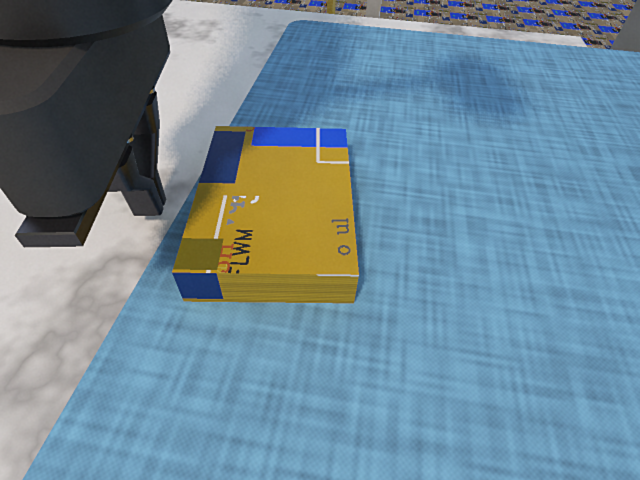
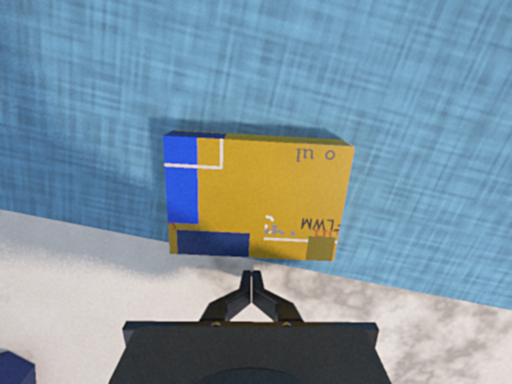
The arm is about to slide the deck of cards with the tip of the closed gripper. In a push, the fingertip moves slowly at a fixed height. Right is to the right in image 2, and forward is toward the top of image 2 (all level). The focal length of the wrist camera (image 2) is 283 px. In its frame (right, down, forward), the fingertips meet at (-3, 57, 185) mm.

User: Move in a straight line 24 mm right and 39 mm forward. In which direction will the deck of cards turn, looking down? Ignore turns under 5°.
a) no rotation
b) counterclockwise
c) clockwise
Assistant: b

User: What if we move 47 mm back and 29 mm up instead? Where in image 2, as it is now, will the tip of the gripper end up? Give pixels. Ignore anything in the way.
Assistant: (251, 370)

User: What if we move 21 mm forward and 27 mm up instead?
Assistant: (251, 279)

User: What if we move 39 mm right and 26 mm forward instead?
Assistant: (314, 244)

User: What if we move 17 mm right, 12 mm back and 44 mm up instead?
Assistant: (284, 350)
